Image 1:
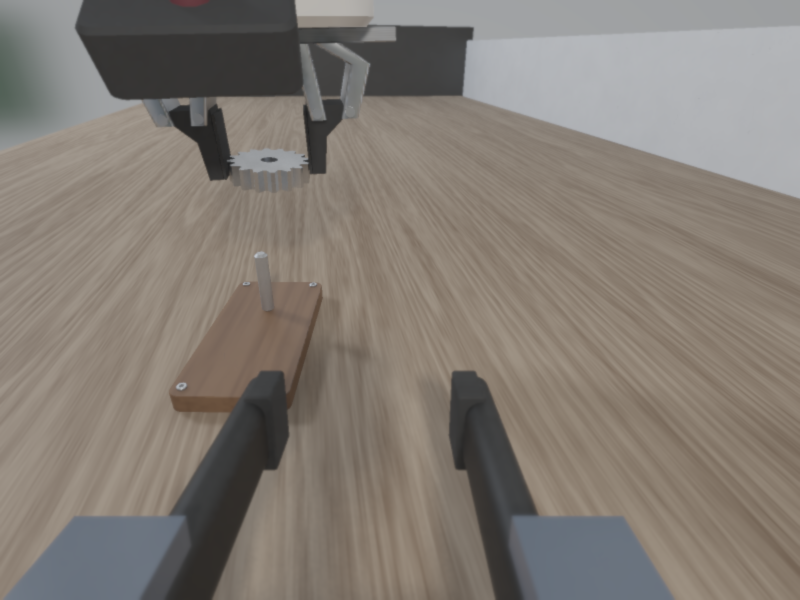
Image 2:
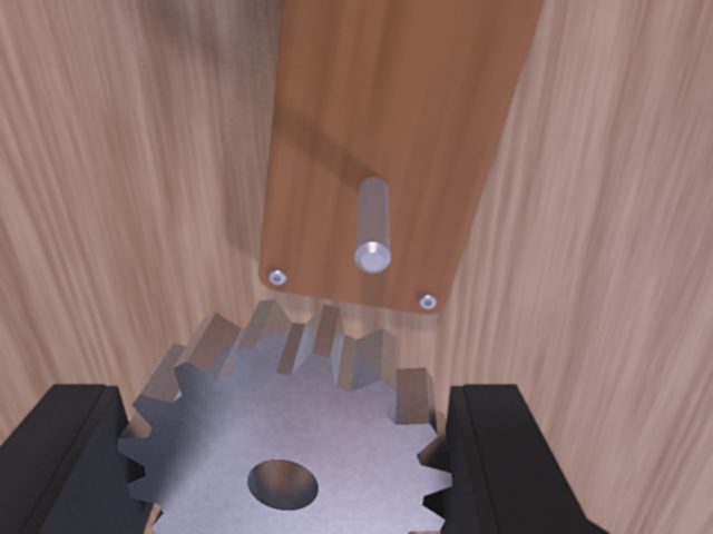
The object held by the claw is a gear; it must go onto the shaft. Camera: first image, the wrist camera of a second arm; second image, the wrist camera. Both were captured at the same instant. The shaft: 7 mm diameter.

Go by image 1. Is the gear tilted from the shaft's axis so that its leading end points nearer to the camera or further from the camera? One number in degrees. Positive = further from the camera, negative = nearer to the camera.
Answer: 5
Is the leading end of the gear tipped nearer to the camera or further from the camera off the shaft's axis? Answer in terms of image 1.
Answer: Further
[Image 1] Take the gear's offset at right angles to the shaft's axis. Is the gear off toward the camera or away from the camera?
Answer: away from the camera
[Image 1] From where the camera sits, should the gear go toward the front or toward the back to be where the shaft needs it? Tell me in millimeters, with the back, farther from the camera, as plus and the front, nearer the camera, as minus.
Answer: -1.3 mm
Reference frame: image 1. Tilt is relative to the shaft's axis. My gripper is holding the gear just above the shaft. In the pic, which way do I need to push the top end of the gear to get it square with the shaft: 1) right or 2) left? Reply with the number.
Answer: 2
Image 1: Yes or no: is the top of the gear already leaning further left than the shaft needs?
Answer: no
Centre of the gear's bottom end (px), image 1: (270, 179)
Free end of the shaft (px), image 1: (260, 253)
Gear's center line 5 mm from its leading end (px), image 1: (270, 169)
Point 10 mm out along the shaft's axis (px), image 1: (258, 235)
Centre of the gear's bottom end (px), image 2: (297, 426)
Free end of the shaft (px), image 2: (372, 261)
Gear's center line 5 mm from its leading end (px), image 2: (290, 454)
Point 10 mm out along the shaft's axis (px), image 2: (372, 290)
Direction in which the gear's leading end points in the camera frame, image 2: [0.07, -0.45, 0.89]
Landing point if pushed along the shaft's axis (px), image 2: (322, 271)
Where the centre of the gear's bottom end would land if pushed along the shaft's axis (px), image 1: (279, 250)
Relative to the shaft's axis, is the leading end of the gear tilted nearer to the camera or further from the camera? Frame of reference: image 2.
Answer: Further
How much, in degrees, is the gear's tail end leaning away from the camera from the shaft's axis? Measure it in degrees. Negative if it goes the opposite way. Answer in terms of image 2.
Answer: -5
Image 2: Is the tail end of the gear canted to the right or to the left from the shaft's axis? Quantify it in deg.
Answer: 3° left
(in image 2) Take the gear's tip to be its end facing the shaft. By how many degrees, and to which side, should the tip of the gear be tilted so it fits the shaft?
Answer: 3° to the left
